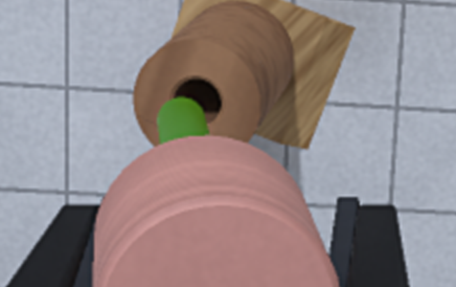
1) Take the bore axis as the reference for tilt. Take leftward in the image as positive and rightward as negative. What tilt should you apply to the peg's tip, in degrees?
-14°
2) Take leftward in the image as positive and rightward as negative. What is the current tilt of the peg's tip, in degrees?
14°
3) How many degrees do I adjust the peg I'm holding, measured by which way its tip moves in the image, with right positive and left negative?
14°
